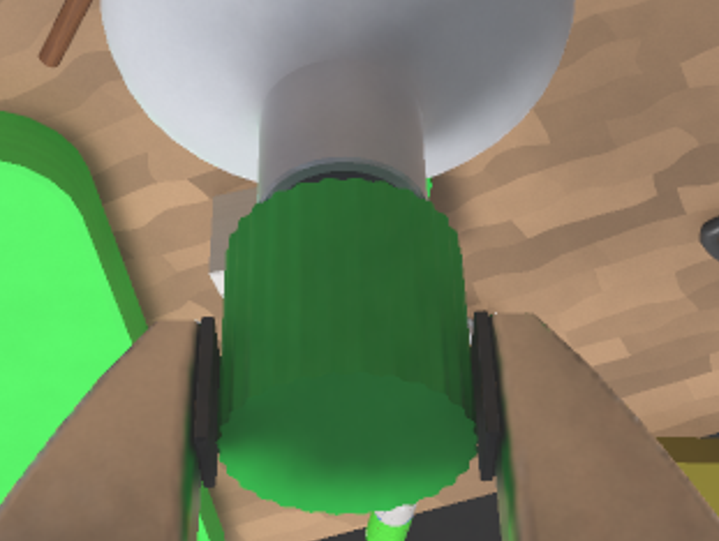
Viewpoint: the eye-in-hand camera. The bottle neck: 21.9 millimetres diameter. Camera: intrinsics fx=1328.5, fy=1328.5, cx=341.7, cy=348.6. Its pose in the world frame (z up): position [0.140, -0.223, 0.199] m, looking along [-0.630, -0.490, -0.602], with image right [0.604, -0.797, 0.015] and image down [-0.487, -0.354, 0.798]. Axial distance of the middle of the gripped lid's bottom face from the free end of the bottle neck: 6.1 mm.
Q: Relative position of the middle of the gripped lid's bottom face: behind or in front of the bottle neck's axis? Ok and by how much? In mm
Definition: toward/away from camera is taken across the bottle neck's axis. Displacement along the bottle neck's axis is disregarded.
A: 1 mm behind

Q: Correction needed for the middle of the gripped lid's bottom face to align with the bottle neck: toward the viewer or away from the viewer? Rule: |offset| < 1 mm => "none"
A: none

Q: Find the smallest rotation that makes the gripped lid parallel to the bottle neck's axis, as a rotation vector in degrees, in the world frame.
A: [0, 0, 0]

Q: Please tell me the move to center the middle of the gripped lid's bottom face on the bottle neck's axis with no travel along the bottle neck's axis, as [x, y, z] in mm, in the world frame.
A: [0.4, 0.4, 0.0]
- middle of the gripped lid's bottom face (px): (343, 260)
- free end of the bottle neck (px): (342, 221)
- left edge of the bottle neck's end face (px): (260, 222)
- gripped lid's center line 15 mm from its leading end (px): (345, 357)
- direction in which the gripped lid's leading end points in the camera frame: [-0.02, -0.80, 0.60]
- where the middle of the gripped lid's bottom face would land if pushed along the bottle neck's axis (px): (342, 224)
